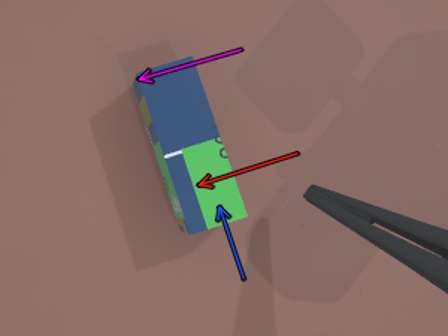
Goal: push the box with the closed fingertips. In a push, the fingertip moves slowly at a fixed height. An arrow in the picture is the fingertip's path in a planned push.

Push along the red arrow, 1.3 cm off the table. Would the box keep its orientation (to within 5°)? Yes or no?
No
